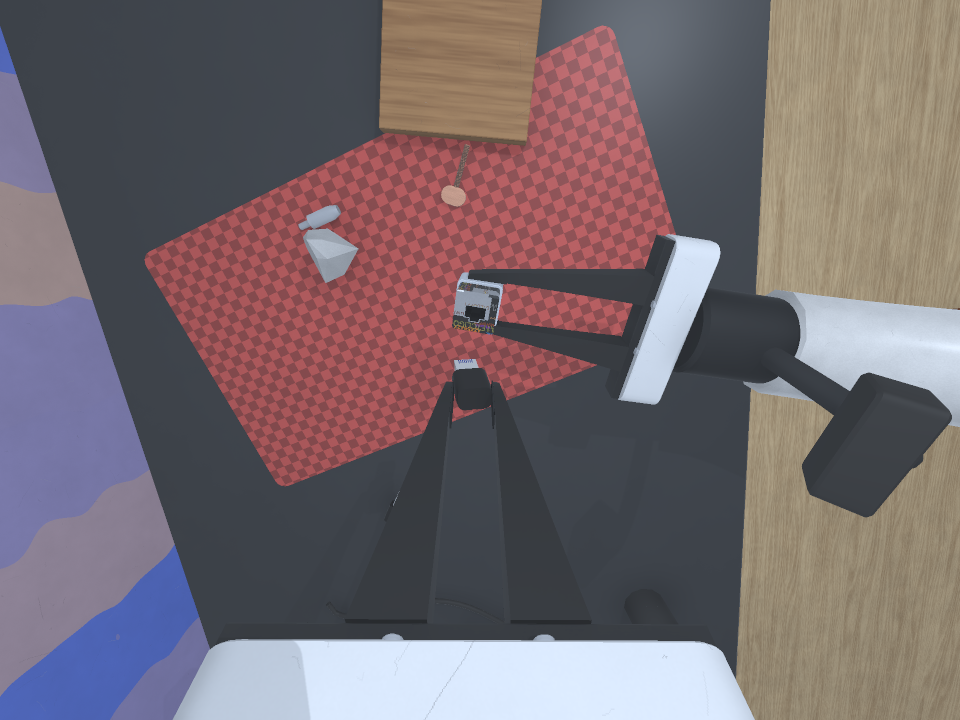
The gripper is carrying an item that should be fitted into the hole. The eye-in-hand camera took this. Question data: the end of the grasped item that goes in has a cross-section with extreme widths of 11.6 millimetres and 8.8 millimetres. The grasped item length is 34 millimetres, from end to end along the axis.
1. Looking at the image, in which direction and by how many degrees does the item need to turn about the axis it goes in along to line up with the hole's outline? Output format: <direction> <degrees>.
clockwise 7

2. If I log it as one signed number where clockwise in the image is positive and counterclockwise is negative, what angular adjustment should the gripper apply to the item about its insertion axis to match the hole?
7°

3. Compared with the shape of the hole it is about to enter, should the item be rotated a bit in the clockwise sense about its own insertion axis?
Yes

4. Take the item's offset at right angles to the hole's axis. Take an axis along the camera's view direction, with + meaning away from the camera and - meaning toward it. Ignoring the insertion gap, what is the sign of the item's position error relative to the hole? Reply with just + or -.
+

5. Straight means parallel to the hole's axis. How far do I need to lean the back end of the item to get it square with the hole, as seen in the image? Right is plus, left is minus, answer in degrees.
-15°

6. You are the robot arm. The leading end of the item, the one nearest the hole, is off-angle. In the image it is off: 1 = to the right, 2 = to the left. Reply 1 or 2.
2

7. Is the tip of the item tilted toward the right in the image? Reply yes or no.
no
